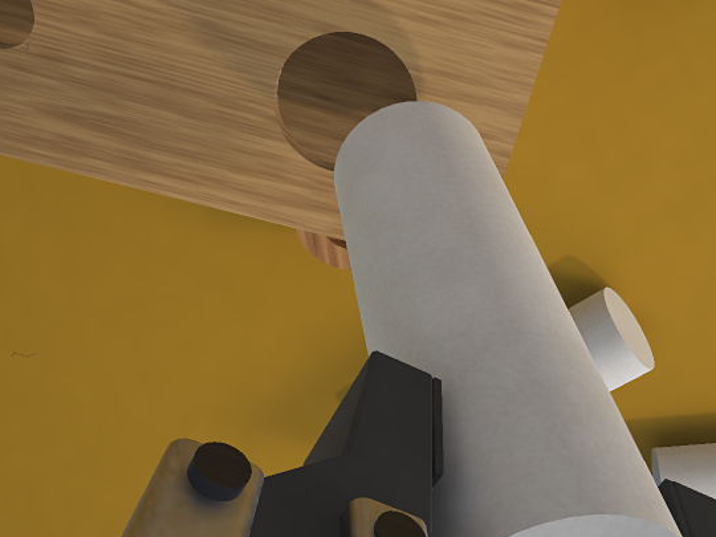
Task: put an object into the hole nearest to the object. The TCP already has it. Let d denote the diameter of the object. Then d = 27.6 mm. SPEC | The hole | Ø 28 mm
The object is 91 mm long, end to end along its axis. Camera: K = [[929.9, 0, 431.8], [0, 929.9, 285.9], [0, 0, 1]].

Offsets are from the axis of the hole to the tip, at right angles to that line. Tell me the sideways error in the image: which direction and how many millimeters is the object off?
Right, 14 mm
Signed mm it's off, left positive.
-14 mm
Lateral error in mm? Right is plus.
14 mm
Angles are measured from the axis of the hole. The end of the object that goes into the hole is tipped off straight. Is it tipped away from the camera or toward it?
toward
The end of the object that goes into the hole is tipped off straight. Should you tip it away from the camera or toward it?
away
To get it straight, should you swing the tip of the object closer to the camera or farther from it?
farther
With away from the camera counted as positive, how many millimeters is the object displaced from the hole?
4 mm
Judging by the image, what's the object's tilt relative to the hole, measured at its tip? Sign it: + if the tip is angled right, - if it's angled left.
-12°
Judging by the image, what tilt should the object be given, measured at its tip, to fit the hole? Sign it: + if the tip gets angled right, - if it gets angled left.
12°
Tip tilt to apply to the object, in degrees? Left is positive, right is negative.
-12°
